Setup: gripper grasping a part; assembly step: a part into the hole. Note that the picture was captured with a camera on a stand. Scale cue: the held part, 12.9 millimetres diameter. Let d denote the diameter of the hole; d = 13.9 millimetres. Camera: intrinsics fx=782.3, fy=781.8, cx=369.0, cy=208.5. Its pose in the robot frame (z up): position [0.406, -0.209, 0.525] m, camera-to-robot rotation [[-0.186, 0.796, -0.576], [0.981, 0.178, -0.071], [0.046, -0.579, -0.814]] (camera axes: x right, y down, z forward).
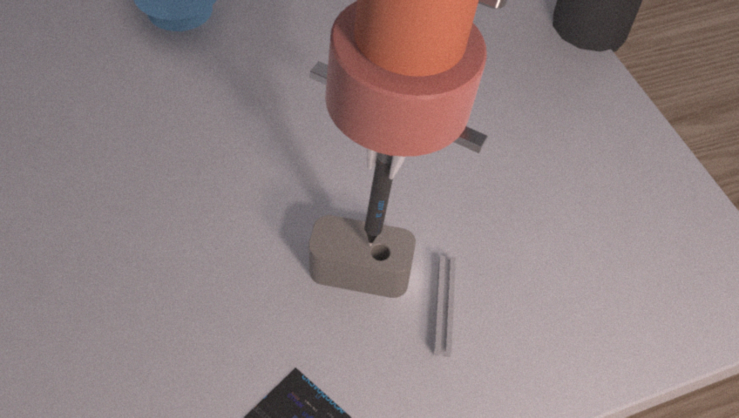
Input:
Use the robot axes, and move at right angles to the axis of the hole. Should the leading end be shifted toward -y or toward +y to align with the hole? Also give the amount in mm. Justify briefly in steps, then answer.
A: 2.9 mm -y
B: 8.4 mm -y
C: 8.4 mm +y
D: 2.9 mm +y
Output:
Move to the right ≈ 8.1 mm, along [-0.10, 0.99, 0.00]
Move away from the viewer ≈ -3.5 mm, along [-0.99, -0.10, 0.00]
y: 8.1 × 0.99 + -3.5 × -0.1 = 8.4 mm
So: C

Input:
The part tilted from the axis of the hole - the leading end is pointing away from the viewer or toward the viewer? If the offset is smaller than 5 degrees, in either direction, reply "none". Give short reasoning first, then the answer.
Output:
If it were straight, the part would be seen about 33° from end-on
It's seen about 34° from end-on
Its top leans 34 - 33 = 1° away from the viewer, so its leading end points toward the viewer
So: none

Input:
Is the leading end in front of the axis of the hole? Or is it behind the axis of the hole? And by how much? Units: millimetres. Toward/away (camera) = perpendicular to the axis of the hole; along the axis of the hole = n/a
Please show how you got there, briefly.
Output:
Leading end at [370, 245], hole at [380, 252]
Gap along the axis ≈ 2.2 mm
Pushed straight in, it lands at [369, 247]
Its miss has a component of 4.0 px away from the viewer
Scale that way ≈ 1.15 px/mm
Offset = 4.0 / 1.15 = 3.5 mm
So: 3.5 mm behind

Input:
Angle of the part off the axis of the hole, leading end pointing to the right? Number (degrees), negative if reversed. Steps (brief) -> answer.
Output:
Leading end at [370, 245]
50 mm back along its center line: [377, 205]
If it were straight, that would be at [373, 205]
The difference has a component of 4.2 px to the right
At about 1.46 px/mm, that's 4.2 / 1.46 = 2.9 mm
Its top leans asin(2.9 / 50) = 3° that way, so its leading end points to the left
So: -3

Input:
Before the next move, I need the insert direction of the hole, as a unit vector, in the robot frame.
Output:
[0.00, 0.00, -1.00]

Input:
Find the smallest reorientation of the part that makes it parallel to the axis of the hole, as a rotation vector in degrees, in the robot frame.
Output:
[3, 2, 0]
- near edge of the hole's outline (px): [379, 260]
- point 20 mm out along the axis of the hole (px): [382, 237]
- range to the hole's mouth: 57.6 cm
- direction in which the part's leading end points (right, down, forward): [-0.11, 0.59, 0.80]
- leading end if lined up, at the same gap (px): [380, 250]
